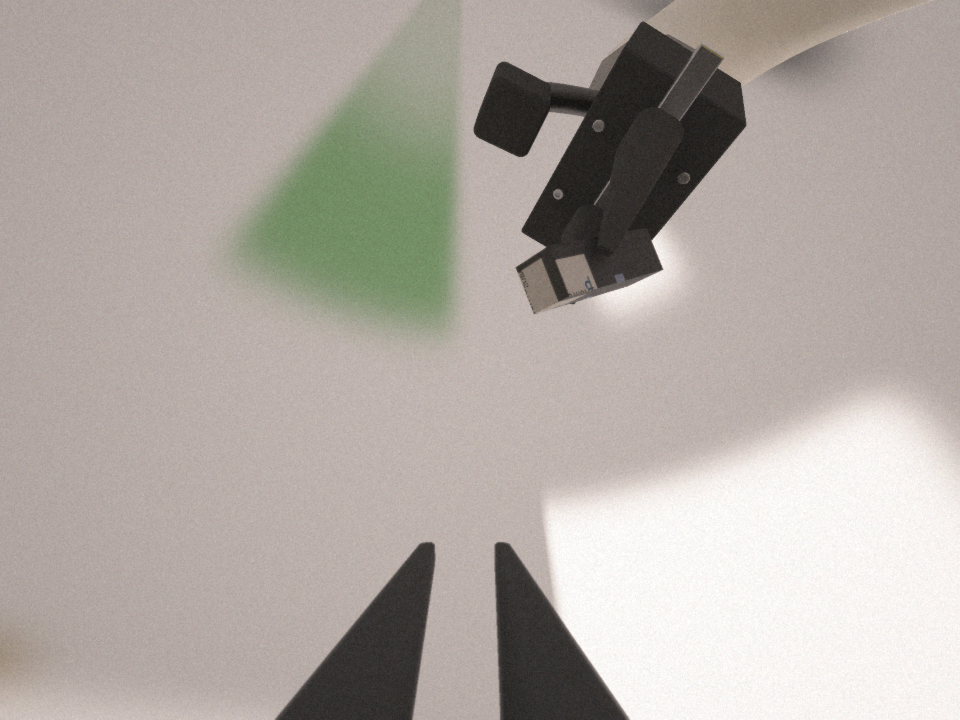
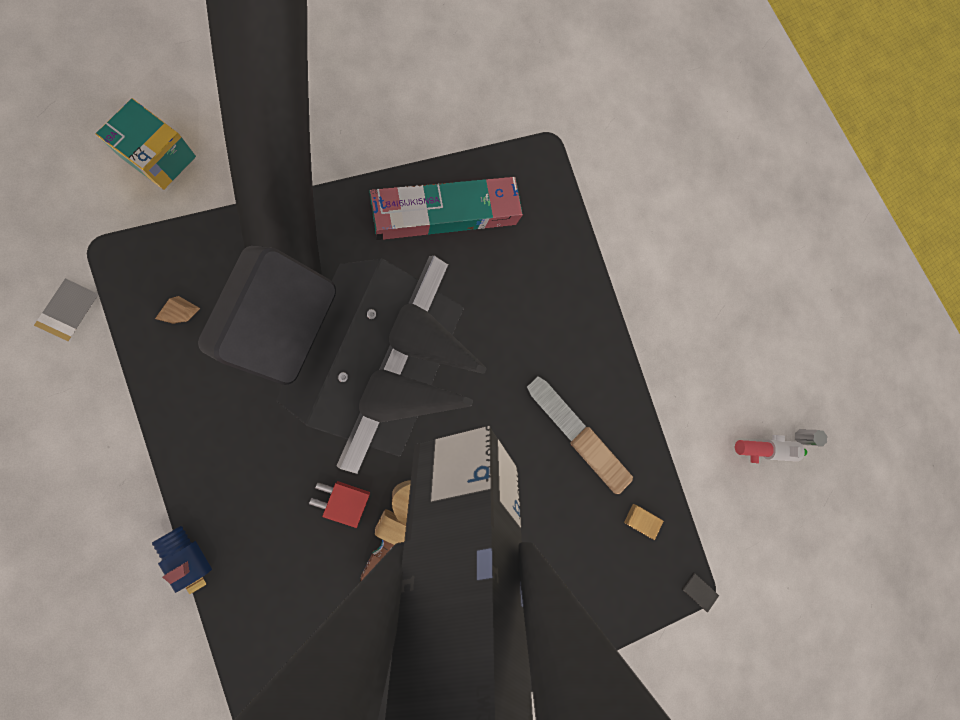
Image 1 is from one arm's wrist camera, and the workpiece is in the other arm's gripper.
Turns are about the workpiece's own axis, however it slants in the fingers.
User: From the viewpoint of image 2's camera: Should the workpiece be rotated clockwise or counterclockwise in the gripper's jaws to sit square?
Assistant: clockwise
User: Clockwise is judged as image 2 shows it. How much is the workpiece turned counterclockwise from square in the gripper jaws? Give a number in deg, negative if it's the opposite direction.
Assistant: +22
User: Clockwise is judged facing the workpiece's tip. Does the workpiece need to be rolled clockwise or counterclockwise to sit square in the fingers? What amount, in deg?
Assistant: 22 deg counterclockwise
